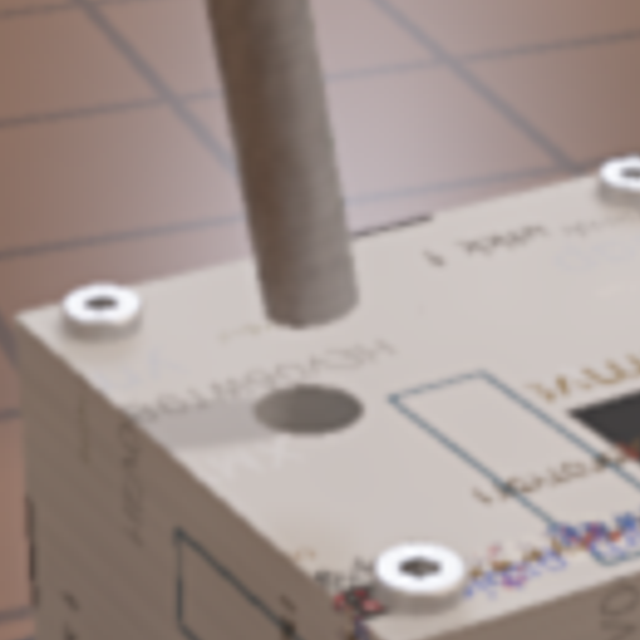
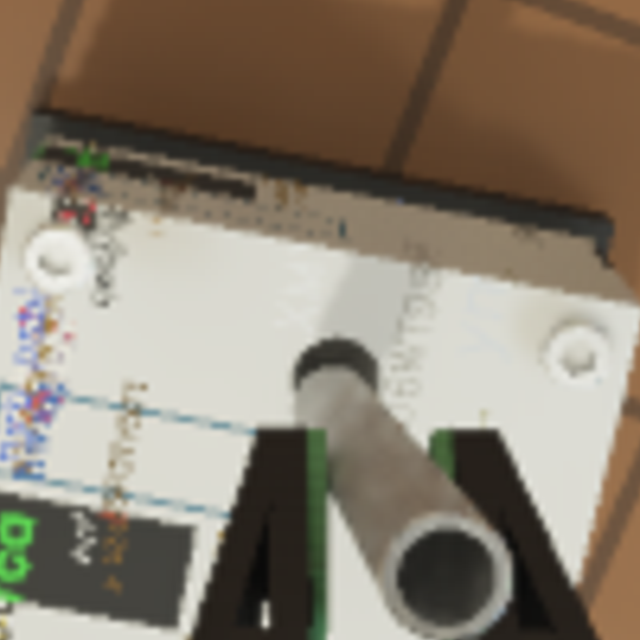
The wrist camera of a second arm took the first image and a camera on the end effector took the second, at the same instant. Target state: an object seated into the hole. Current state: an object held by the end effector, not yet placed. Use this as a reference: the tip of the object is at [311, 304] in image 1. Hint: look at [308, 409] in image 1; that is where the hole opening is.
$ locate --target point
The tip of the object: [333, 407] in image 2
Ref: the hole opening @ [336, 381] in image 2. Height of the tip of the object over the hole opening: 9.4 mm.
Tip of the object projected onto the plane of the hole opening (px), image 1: [312, 412]
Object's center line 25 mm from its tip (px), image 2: [360, 448]
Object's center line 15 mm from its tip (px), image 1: [280, 130]
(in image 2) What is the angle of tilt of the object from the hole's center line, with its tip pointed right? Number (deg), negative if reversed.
-4
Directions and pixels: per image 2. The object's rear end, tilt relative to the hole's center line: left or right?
Right
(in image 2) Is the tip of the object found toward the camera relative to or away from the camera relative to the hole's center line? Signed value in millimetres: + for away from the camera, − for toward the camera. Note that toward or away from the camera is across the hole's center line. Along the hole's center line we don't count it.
-0.1
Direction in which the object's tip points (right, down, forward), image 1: [0.15, 0.83, 0.53]
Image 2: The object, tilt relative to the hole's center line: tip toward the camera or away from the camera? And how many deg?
8° away
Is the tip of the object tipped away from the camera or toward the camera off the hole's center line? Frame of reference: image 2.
Away
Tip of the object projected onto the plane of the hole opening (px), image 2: [330, 380]
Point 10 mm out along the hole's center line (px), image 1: [307, 295]
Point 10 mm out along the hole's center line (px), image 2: [339, 410]
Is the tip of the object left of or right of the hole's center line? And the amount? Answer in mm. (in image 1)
0.3 mm right
